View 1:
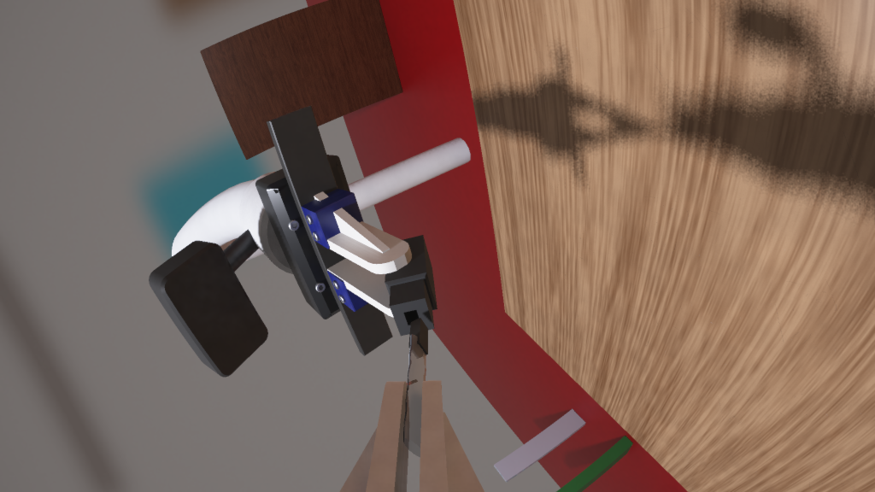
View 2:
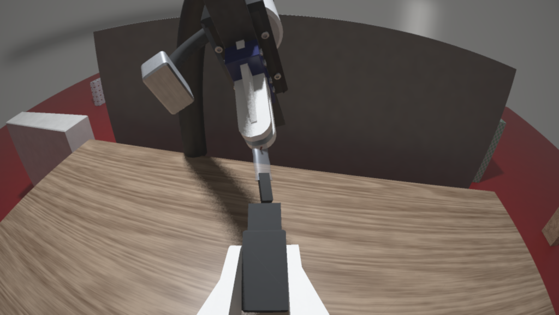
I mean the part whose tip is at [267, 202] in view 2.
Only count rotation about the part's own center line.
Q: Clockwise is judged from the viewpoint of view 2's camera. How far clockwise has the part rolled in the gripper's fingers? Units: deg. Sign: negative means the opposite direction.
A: 27
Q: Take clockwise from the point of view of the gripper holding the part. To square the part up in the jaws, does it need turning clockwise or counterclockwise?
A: clockwise
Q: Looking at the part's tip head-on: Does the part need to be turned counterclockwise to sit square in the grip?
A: yes
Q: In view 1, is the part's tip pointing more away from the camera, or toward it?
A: away
